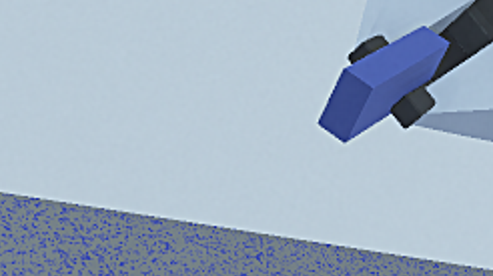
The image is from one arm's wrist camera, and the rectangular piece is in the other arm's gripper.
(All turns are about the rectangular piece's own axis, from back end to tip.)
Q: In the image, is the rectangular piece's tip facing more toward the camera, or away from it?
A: Toward
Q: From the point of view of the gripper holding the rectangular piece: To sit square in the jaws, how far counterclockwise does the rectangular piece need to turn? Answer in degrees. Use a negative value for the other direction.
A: 18
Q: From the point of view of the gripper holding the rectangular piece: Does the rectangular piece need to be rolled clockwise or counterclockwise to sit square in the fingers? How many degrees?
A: 18° counterclockwise
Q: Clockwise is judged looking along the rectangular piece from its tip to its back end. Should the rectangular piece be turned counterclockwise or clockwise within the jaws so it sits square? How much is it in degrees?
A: 18° clockwise
